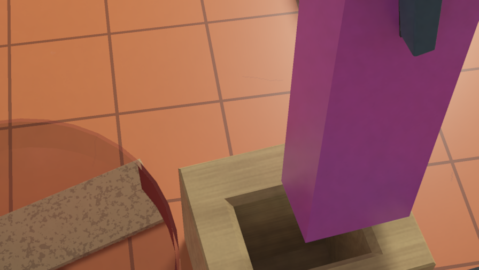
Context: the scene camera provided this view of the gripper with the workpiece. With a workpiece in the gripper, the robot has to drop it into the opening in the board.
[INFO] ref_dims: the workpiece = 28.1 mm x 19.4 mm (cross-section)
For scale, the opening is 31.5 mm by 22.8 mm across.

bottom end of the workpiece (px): (344,199)
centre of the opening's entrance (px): (302,225)
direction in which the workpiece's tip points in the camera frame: [-0.01, 0.62, 0.79]
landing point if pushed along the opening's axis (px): (340,212)
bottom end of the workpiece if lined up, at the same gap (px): (304,212)
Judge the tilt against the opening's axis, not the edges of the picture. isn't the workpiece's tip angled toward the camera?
yes
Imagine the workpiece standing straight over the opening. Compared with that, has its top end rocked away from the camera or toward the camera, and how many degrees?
Away from the camera, 4.9 degrees.
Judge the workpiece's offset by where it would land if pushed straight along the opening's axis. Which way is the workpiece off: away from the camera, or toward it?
away
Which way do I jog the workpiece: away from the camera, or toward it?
toward
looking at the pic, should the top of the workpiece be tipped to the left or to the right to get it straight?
right
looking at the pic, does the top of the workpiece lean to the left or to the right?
left
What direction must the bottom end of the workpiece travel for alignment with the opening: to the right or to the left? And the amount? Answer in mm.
8.9 mm left
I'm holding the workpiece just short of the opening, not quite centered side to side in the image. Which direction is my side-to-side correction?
Leftward.
